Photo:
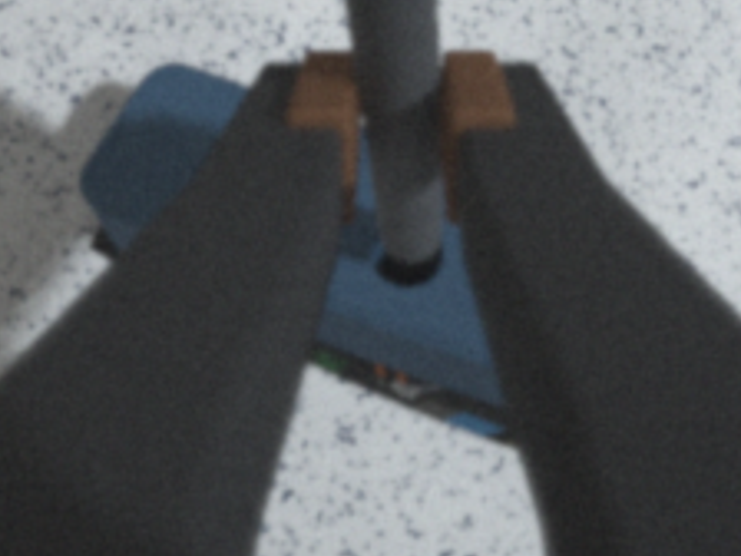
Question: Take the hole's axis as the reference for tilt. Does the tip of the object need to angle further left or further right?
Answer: Further left
